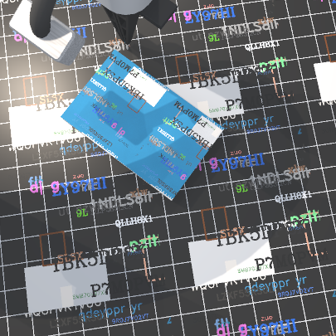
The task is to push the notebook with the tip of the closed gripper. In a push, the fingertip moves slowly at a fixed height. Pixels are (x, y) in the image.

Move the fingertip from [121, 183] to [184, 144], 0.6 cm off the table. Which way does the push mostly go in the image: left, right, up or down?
right

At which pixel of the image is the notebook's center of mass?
[142, 123]

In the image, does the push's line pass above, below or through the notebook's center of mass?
Below it

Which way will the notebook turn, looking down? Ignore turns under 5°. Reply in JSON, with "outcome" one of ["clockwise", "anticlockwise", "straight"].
{"outcome": "anticlockwise"}
